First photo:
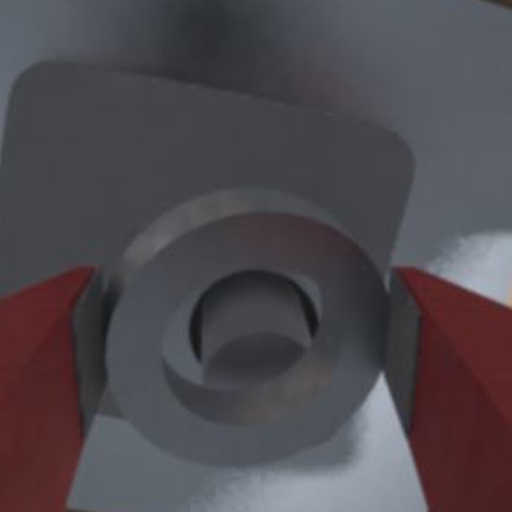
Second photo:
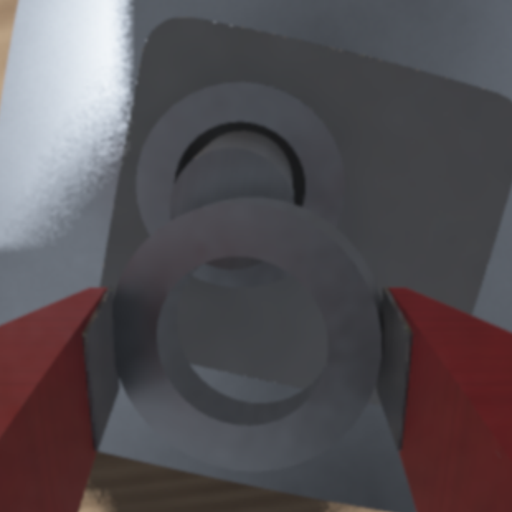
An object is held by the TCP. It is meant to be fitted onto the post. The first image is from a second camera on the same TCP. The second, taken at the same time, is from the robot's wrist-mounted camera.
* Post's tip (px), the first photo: x=262, y=388
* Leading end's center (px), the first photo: x=239, y=317
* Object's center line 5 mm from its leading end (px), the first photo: x=246, y=333
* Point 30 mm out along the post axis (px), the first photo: x=276, y=491
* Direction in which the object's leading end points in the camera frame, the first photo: [-0.22, -0.45, 0.87]
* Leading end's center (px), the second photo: x=254, y=326
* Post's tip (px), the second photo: x=231, y=209
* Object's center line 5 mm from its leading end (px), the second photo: x=247, y=334
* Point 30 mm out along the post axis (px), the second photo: x=214, y=254
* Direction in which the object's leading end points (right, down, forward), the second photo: [0.22, -0.25, 0.94]
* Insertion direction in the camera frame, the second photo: [0.05, -0.34, 0.94]
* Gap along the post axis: 9.3 mm
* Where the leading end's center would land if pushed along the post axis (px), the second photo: x=256, y=308
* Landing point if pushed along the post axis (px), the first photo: x=236, y=295
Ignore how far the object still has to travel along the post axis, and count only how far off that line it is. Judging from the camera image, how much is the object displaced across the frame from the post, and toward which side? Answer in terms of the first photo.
2.3 mm toward the left
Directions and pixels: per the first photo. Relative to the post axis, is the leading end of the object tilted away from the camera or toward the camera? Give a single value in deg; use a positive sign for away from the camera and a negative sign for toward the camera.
-6
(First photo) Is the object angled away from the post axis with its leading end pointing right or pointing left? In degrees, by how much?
Left, 9°
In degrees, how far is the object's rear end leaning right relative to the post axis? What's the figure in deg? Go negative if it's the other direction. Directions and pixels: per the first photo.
9
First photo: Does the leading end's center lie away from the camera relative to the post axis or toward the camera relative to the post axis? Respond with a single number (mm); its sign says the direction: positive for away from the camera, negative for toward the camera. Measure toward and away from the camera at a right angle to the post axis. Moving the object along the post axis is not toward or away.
-17.3
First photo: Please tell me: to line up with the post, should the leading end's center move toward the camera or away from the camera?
Away
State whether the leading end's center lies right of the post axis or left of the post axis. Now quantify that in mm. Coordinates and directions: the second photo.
Right, 4.2 mm
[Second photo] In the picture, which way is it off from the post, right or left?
right
